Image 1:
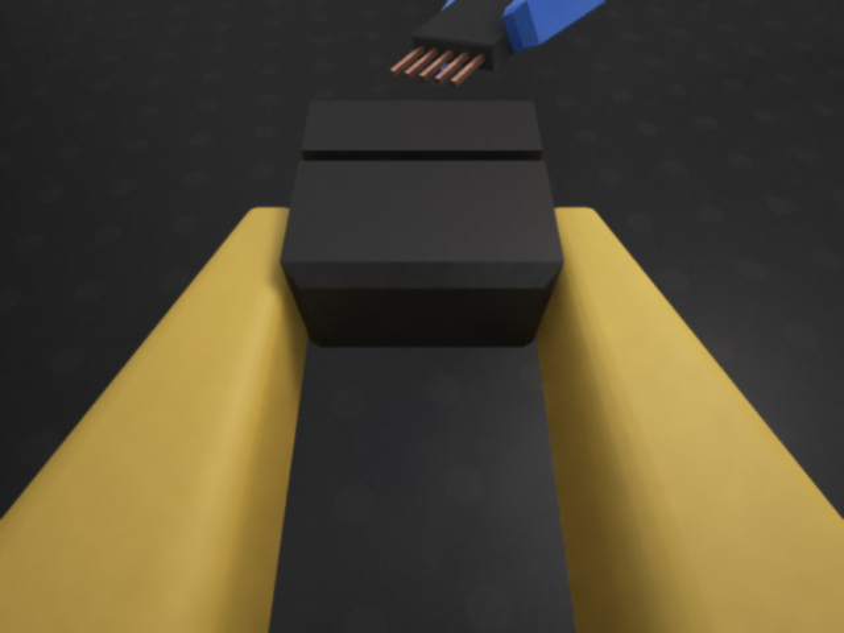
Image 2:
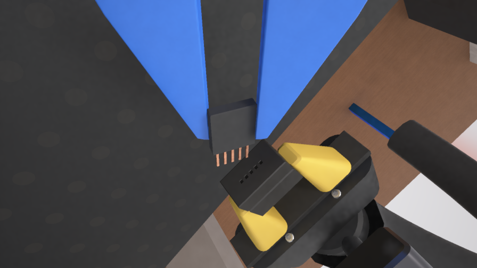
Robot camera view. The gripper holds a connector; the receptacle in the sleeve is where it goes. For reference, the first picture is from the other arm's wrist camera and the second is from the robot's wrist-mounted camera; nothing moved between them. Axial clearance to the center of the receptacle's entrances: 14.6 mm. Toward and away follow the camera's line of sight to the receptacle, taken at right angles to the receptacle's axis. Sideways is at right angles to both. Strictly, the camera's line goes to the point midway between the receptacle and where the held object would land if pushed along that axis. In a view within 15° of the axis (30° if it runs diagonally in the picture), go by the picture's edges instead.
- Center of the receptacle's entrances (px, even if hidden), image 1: [422, 150]
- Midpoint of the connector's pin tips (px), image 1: [421, 78]
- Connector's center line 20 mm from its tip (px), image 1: [494, 15]
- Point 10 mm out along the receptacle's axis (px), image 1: [422, 99]
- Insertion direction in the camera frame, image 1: [0.00, 0.85, -0.53]
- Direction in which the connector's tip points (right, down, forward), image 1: [-0.56, 0.70, -0.44]
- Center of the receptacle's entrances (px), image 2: [250, 172]
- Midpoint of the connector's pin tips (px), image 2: [232, 160]
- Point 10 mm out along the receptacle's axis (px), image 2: [238, 164]
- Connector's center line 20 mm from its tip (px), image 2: [232, 115]
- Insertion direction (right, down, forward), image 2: [0.46, 0.35, 0.81]
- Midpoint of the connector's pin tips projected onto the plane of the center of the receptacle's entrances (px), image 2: [251, 172]
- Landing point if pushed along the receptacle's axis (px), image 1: [421, 150]
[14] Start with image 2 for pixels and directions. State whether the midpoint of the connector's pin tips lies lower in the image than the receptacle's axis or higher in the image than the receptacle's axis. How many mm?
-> 0 mm
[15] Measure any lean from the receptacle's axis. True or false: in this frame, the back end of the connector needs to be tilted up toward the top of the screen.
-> False
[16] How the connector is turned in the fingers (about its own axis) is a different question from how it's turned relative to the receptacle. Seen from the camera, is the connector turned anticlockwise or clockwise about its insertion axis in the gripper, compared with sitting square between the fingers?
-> Anticlockwise
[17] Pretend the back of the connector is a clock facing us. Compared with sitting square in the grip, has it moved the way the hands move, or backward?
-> It has moved backward, 20.8°.
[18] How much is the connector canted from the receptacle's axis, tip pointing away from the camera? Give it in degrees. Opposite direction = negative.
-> 10.9
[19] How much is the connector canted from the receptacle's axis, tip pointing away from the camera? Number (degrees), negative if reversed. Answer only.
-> 10.9
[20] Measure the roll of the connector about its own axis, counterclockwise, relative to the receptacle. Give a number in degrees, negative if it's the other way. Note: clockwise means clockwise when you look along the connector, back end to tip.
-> -11.2
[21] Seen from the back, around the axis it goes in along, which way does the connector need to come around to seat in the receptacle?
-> Counterclockwise
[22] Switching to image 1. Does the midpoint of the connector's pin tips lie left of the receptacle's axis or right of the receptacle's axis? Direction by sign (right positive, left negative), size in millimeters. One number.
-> 0
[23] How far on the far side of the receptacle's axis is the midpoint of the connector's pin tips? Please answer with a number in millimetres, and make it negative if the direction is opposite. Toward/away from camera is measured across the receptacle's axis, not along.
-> 0
